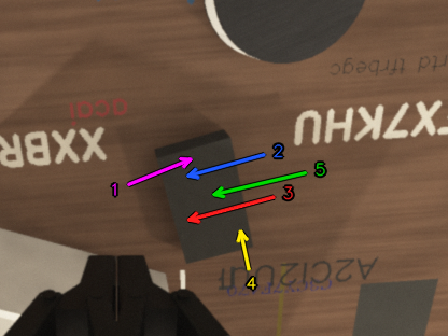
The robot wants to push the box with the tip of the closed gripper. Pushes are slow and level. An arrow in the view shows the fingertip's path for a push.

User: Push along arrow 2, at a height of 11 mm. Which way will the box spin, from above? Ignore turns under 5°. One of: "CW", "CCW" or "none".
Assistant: CCW
